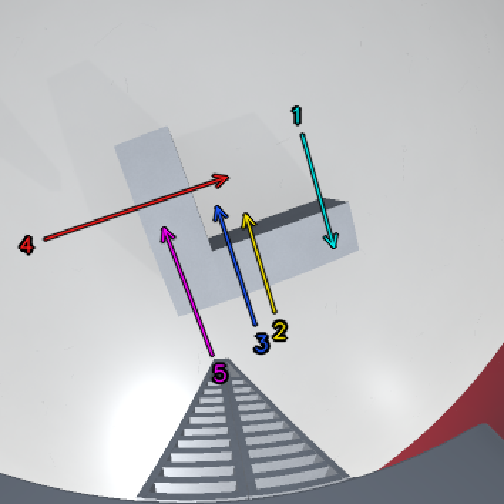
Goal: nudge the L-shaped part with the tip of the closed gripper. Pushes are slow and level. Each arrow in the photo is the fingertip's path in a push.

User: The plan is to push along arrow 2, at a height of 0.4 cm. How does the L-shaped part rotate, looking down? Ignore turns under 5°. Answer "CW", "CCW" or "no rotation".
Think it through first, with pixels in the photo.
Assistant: The push goes from [274, 311] to [245, 215].
In the photo, it goes mostly up.
The center of mass is at [224, 231].
The push's line passes right of the center of mass.
Pushing up, right of the center of mass, turns it counterclockwise.
Answer: CCW
